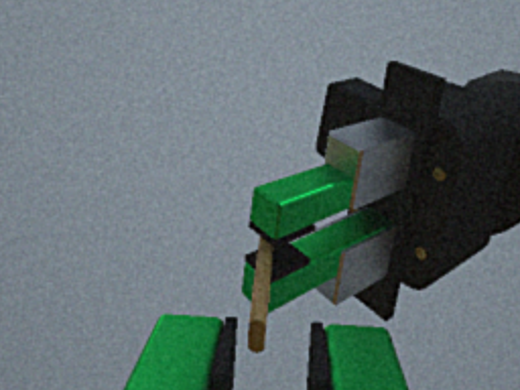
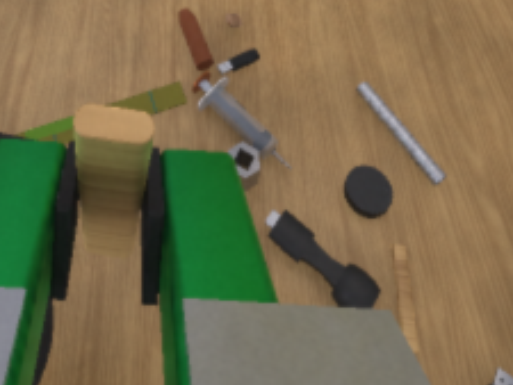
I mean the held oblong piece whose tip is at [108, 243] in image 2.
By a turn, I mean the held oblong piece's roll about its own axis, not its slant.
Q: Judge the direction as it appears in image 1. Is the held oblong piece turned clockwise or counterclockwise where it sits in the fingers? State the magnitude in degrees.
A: Counterclockwise, 5 degrees
